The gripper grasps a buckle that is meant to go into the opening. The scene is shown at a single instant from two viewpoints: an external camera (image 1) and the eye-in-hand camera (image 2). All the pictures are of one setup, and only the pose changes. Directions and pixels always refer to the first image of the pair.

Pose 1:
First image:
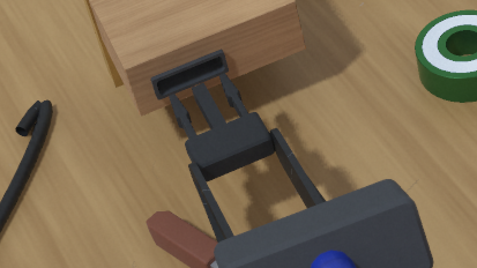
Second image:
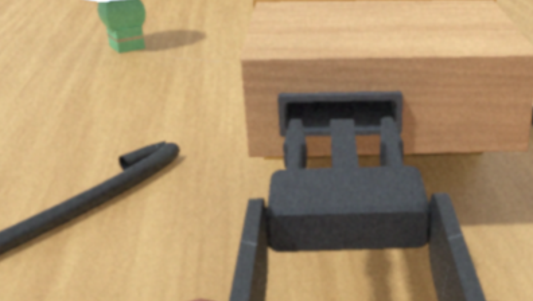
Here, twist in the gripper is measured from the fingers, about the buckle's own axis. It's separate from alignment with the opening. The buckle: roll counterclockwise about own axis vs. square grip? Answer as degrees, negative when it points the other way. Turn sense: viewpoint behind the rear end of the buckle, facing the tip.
0
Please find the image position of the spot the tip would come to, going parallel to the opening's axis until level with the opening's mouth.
x=190, y=76

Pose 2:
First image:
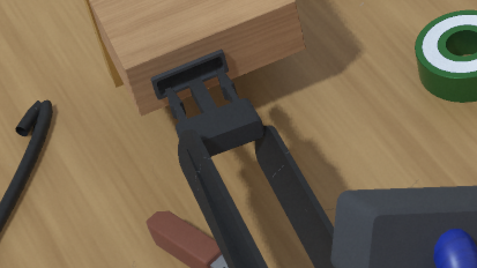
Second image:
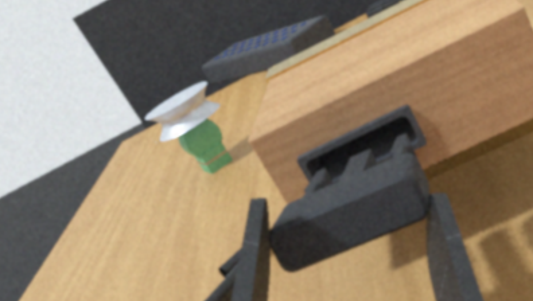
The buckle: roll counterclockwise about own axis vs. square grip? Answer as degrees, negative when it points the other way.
24
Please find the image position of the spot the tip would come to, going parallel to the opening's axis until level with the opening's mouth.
x=192, y=79
